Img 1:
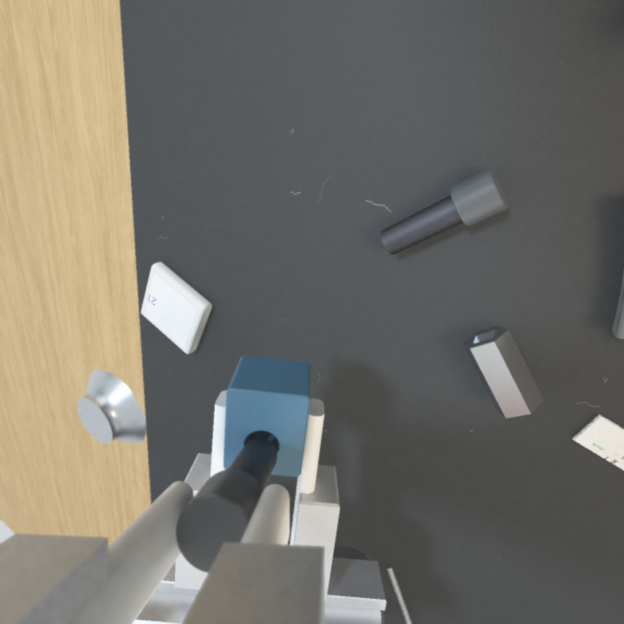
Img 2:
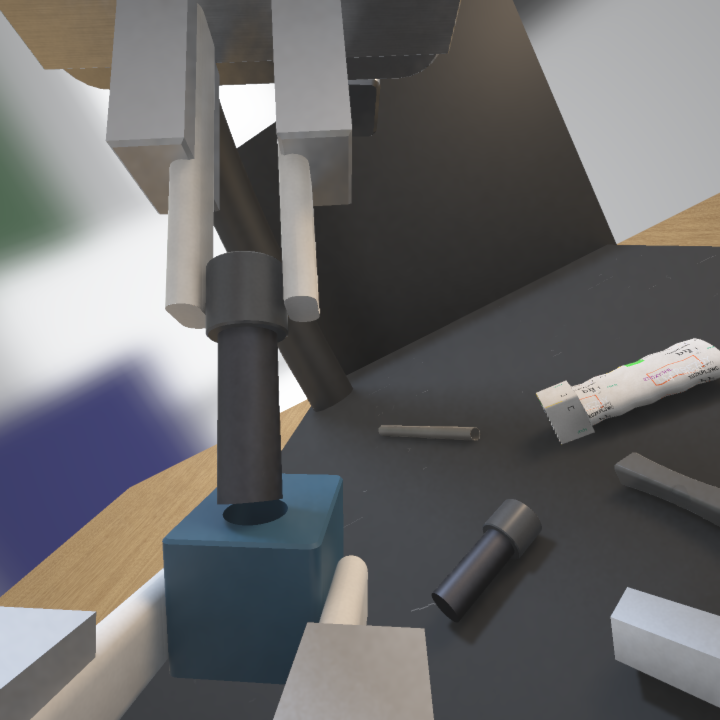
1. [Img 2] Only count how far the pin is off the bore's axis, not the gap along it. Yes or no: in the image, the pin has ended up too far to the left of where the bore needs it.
Yes
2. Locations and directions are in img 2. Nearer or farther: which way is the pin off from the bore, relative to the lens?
Nearer
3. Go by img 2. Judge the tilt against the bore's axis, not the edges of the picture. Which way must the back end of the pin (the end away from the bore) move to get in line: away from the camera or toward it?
Toward it
